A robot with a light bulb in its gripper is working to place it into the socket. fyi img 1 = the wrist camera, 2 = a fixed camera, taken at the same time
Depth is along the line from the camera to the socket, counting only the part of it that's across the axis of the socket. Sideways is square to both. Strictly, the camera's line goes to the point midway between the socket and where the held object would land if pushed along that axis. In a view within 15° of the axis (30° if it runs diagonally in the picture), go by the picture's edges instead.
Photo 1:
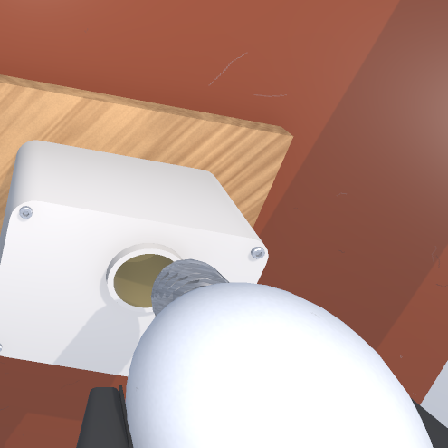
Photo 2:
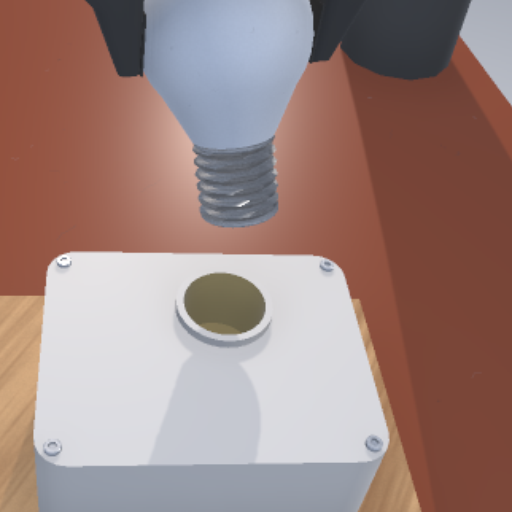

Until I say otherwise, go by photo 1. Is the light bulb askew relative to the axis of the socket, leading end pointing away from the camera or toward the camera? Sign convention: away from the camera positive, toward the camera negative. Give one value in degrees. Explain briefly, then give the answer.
If it were straight, the light bulb would be seen about 47° from end-on
It's seen about 26° from end-on
Its rear end leans 47 - 26 = 21° toward the camera, so its leading end points away from the camera
So: +21

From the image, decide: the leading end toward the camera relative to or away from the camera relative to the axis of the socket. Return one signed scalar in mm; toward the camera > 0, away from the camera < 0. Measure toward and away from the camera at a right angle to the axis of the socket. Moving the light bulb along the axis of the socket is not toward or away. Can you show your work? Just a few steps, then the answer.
Photo 1: leading end at x=190, y=297, socket at x=147, y=281
Photo 2: leading end at x=239, y=212, socket at x=224, y=302
Let g be the gap along the axis, d the offset away from photo 1's camera, and s the offset to the right in photo 1
s ≈ 12.3 mm
In photo 1 it looks 7.4 mm out along the axis: 0.7 g + 0.71 d - 0.03 s = 7.4
In photo 2 it looks 29.2 mm out along the axis: 0.67 g - 0.52 d + 0.53 s = 29.2
Solving: g = 24.0 mm, d = -12.7 mm
So: +12.7

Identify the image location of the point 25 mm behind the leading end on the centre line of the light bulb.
x=212, y=338

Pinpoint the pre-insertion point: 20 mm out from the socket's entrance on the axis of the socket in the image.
x=161, y=324

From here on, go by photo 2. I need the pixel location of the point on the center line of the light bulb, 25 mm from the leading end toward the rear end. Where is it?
x=233, y=137

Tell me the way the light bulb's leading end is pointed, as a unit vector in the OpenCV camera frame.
[0.10, 0.91, 0.40]

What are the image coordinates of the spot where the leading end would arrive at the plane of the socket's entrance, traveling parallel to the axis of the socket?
x=230, y=264

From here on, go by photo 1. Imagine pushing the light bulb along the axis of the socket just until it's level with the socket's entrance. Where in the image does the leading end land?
x=169, y=247

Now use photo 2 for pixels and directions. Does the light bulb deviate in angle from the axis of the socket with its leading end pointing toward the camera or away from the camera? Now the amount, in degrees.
17° toward
